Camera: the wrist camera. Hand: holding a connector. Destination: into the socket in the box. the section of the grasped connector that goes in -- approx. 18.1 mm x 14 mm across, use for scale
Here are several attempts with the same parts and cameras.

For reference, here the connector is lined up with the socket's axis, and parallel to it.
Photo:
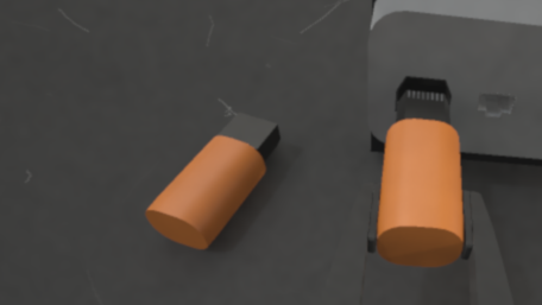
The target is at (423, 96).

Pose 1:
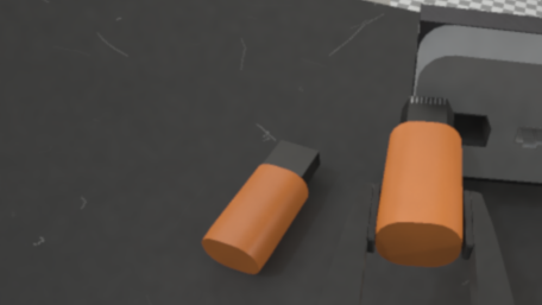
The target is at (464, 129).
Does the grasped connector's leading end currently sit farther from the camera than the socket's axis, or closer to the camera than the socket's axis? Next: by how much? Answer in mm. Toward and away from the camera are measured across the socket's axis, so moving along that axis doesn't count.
closer, 11.6 mm
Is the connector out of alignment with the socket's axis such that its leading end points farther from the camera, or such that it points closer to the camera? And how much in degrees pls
farther, 3°
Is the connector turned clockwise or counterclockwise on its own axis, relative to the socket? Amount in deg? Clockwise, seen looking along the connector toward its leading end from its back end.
counterclockwise, 3°
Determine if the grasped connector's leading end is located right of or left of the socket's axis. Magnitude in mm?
left, 13.3 mm
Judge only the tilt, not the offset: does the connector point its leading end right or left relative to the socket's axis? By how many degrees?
right, 2°
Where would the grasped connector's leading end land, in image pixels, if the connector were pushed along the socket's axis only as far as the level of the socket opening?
(427, 106)
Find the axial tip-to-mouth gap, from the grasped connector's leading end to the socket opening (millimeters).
4.0 mm

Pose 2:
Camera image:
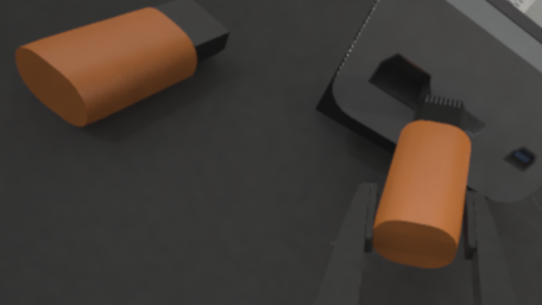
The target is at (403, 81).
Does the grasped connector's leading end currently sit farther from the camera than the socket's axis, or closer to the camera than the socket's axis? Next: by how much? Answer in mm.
farther, 7.3 mm
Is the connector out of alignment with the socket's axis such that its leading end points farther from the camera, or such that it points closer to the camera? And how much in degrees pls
0°
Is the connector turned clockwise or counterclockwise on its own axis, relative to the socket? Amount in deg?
counterclockwise, 27°
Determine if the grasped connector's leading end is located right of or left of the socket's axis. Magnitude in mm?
right, 15.3 mm
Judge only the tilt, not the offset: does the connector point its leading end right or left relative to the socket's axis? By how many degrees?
0°
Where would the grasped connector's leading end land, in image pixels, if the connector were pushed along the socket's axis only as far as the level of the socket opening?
(442, 110)
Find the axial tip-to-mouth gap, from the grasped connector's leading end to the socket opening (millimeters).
2.1 mm

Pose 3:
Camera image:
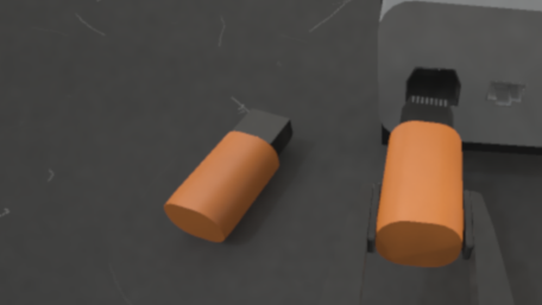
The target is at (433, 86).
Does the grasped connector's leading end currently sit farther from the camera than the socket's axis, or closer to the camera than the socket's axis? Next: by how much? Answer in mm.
farther, 3.8 mm
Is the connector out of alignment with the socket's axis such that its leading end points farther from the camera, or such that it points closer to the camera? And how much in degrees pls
farther, 4°
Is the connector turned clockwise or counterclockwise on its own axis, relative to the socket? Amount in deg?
clockwise, 2°
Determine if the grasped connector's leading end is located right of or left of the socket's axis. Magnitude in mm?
left, 2.1 mm
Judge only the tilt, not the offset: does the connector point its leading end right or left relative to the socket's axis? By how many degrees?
right, 2°
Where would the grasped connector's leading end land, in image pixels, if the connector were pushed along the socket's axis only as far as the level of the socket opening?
(427, 95)
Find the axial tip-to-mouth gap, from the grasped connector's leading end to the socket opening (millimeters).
10.8 mm

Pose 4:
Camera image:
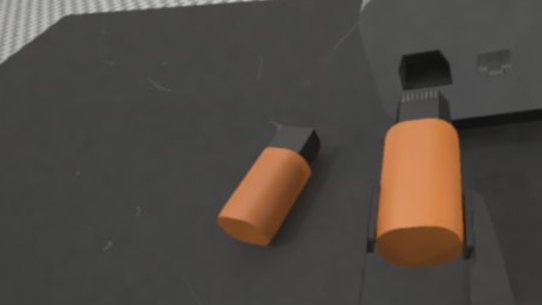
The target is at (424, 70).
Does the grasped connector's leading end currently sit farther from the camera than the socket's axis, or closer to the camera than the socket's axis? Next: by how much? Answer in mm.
closer, 0.1 mm
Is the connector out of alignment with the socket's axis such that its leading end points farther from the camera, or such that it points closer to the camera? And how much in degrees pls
0°
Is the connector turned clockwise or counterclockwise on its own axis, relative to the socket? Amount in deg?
0°
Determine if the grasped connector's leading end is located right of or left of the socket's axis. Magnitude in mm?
0.0 mm
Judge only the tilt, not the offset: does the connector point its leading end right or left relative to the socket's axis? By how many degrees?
0°
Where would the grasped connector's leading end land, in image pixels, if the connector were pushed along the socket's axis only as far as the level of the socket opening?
(424, 70)
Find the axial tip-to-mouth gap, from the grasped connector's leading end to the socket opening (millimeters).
22.7 mm

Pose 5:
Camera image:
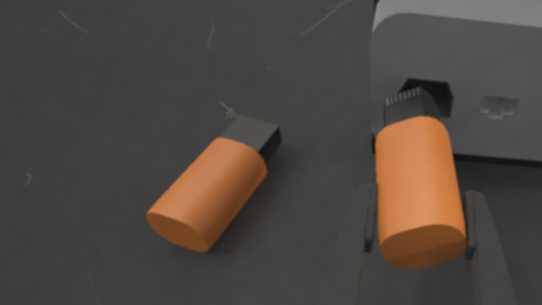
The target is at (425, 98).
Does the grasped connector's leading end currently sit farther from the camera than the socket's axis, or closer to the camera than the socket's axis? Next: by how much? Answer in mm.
closer, 0.3 mm
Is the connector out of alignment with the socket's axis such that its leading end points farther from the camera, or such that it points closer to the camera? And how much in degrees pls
0°
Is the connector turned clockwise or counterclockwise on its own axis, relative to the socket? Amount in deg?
counterclockwise, 24°
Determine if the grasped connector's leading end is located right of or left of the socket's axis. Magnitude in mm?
left, 5.6 mm
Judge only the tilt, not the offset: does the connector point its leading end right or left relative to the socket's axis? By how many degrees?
left, 6°
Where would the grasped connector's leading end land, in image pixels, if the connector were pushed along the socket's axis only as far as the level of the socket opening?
(409, 97)
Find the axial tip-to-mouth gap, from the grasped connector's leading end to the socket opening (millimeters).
5.8 mm

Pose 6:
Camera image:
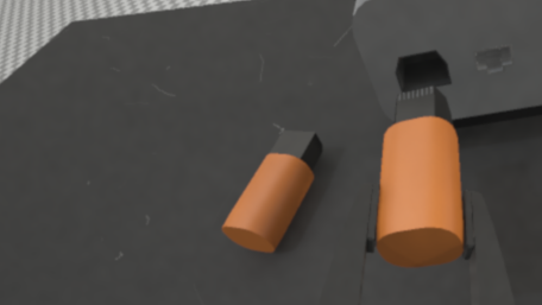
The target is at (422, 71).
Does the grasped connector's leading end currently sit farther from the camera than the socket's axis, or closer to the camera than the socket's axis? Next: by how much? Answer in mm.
0.0 mm
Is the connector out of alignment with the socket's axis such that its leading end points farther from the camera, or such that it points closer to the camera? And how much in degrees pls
0°
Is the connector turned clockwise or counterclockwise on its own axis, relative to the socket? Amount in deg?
counterclockwise, 3°
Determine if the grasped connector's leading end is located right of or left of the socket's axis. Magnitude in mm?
0.0 mm
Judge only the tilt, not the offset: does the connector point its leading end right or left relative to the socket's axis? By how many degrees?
0°
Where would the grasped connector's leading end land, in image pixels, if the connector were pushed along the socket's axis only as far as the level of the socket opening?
(422, 71)
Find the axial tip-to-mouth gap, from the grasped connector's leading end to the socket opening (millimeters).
19.0 mm

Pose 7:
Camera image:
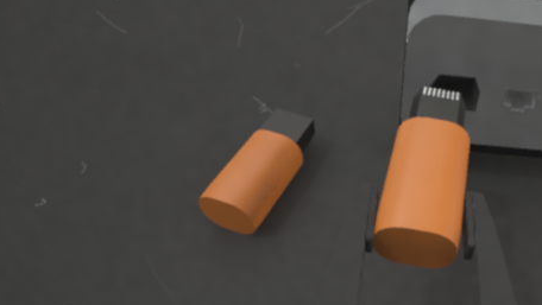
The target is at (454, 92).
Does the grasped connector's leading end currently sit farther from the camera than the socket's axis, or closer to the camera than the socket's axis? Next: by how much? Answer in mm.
closer, 9.3 mm
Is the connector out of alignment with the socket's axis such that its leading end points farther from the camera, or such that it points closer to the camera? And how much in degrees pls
closer, 2°
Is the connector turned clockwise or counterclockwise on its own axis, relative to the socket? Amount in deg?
0°
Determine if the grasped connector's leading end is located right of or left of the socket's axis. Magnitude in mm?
left, 5.5 mm
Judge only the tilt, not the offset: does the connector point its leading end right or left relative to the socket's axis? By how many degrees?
right, 7°
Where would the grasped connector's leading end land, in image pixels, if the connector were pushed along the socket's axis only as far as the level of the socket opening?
(438, 72)
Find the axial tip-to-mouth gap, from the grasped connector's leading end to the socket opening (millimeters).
19.0 mm
